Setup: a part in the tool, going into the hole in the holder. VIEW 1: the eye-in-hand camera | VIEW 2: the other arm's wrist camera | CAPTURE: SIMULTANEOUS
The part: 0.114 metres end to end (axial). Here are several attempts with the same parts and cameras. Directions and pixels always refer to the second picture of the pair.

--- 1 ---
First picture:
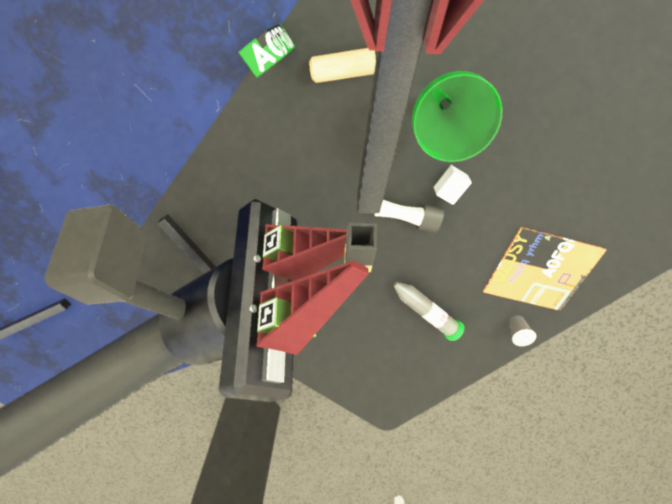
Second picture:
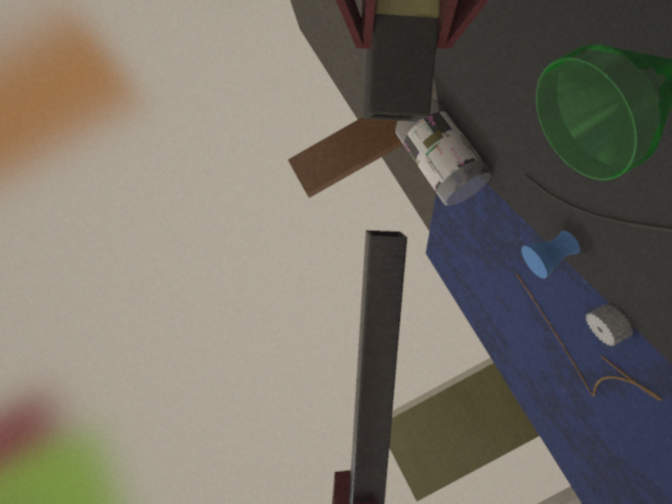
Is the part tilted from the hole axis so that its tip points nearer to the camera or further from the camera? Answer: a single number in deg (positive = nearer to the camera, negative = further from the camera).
0.0
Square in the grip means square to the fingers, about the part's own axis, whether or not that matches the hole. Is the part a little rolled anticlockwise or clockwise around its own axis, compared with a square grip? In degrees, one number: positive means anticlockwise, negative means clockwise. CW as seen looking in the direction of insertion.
0.0
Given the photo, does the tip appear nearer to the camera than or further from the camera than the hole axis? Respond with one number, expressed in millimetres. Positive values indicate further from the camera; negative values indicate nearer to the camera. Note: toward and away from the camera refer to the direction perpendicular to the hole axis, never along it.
0.0
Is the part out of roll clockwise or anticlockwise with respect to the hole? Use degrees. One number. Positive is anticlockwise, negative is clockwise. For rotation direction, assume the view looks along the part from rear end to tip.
0.0
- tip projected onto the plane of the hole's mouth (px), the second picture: (394, 117)

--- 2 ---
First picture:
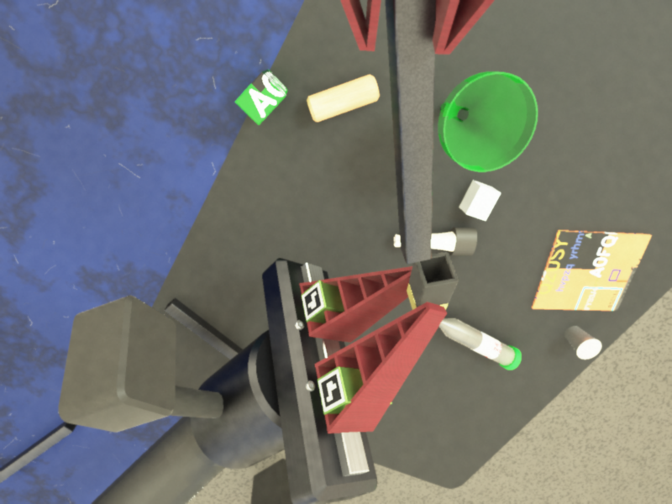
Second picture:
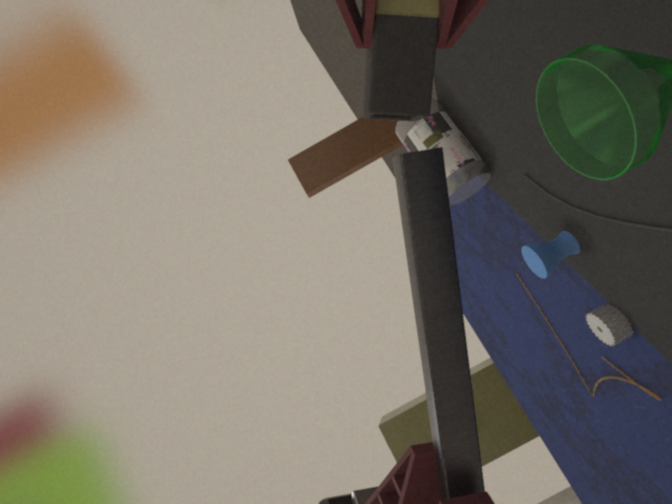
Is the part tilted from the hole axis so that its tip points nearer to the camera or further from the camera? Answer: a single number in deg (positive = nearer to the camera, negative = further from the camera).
-2.2
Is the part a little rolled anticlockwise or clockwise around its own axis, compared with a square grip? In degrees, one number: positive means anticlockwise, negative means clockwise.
+9.2
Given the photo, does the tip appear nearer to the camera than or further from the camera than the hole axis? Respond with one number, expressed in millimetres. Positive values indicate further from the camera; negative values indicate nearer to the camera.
-7.5
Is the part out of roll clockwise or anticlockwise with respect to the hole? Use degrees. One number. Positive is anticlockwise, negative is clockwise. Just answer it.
-0.5
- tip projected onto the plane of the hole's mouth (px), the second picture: (419, 114)

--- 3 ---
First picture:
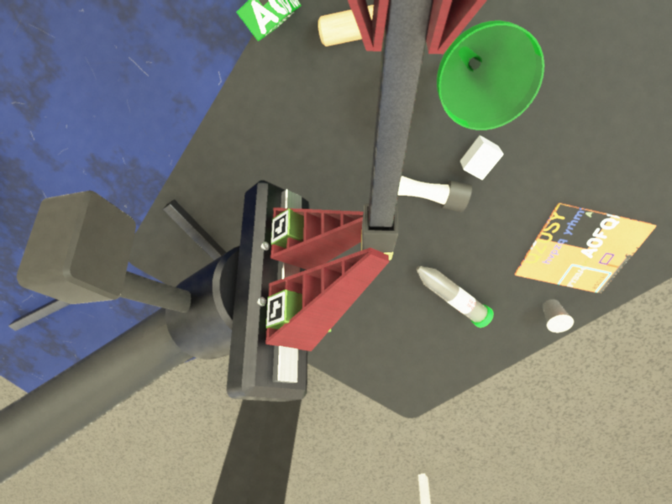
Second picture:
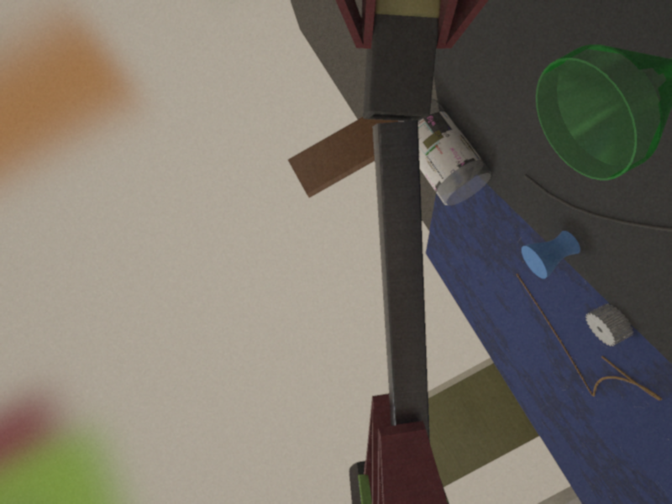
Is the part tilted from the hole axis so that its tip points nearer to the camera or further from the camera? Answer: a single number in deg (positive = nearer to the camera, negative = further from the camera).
+1.3
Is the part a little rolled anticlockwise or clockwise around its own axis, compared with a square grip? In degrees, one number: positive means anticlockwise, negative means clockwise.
-0.3
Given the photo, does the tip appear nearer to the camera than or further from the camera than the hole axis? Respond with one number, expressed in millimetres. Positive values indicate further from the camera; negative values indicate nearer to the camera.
-0.3
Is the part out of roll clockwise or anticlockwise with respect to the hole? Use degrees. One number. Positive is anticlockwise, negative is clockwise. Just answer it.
0.0
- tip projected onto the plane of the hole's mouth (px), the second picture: (394, 117)

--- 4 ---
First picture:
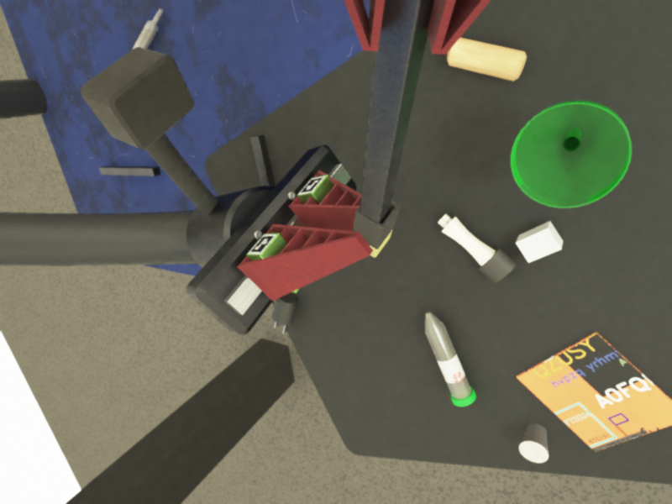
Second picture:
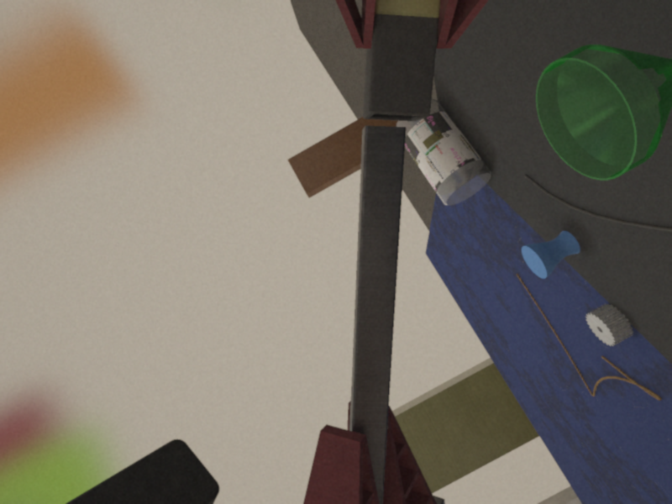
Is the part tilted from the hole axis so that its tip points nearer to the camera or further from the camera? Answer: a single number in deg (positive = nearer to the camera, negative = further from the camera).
-2.4
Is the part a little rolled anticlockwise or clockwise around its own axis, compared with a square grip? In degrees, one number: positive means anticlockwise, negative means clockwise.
-31.6
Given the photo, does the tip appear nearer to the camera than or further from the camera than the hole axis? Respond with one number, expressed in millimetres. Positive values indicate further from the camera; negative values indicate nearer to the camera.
-0.6
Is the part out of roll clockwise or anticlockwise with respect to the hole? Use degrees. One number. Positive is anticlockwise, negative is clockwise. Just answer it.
+2.0
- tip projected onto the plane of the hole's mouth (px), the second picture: (384, 116)

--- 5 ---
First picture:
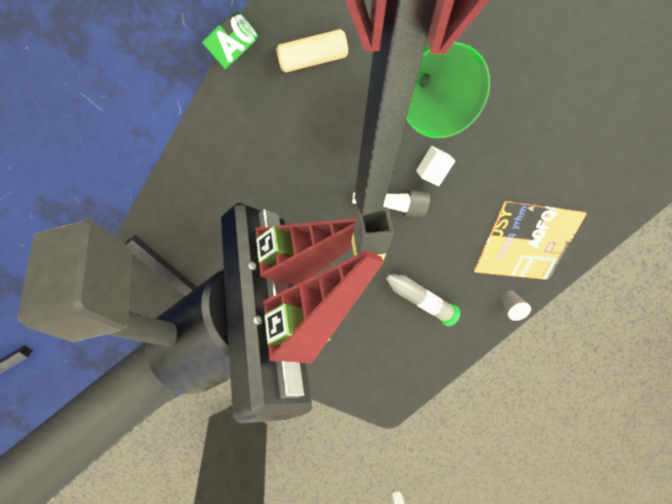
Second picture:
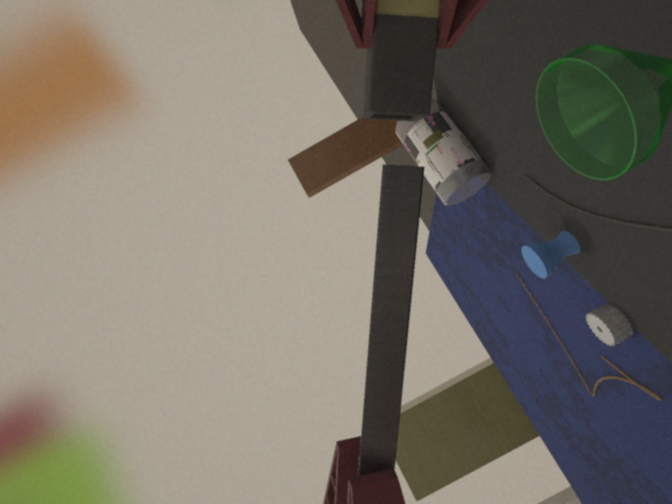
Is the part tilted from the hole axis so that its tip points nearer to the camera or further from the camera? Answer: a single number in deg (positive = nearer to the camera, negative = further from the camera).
-2.0
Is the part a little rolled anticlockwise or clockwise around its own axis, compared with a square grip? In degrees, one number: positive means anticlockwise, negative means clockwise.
+20.0
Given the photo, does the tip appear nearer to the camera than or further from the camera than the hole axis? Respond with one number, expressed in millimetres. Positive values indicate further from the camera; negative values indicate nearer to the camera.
-4.1
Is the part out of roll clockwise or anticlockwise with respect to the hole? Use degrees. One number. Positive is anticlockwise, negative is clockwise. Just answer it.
+10.6
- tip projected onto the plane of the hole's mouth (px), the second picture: (407, 116)
